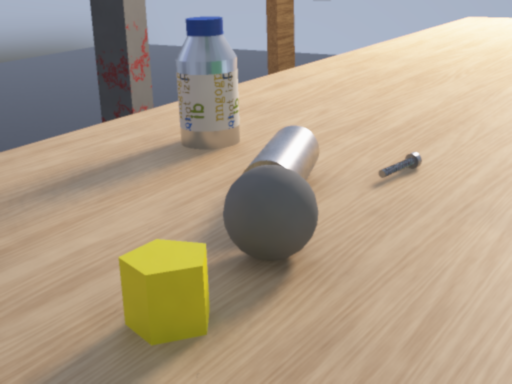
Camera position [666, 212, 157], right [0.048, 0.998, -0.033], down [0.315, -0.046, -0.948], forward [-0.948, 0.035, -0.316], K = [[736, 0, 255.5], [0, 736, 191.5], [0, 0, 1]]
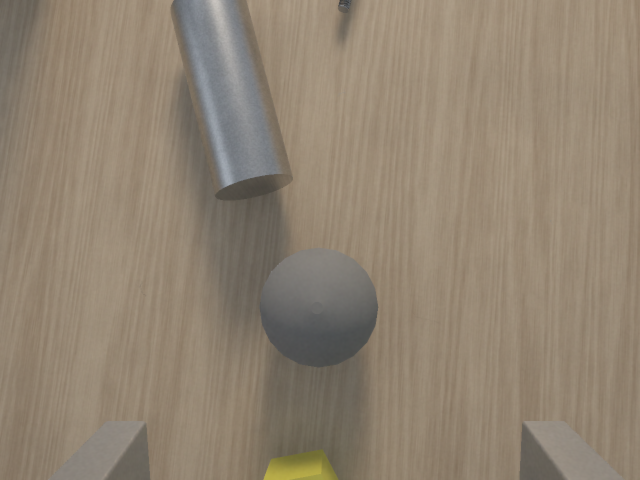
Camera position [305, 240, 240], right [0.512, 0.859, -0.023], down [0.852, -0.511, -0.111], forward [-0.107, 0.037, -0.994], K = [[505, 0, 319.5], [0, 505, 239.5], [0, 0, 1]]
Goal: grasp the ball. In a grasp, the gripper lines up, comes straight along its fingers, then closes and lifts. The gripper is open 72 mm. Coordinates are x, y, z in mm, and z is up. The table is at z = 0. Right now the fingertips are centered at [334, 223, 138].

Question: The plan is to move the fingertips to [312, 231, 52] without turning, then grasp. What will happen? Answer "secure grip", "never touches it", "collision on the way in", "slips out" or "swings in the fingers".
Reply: never touches it
